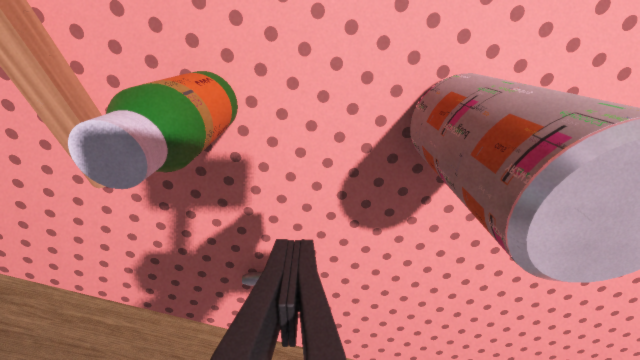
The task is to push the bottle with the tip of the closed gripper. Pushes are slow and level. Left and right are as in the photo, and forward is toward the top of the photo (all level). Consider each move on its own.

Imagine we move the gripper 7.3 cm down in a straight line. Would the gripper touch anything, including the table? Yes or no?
No

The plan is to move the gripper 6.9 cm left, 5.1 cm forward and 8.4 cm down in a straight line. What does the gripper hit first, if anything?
The bottle

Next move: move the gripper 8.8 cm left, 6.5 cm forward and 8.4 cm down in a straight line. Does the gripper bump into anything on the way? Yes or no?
Yes
